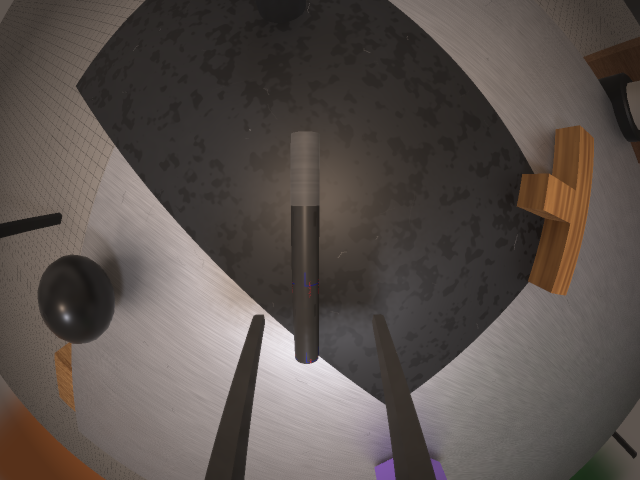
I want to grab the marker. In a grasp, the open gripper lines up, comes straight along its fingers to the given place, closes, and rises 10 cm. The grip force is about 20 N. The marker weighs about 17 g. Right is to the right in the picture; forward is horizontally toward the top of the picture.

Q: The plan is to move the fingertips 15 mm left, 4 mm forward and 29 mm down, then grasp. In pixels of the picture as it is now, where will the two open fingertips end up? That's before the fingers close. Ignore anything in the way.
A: (249, 289) and (339, 290)

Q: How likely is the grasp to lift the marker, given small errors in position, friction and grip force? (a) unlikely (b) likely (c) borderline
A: b
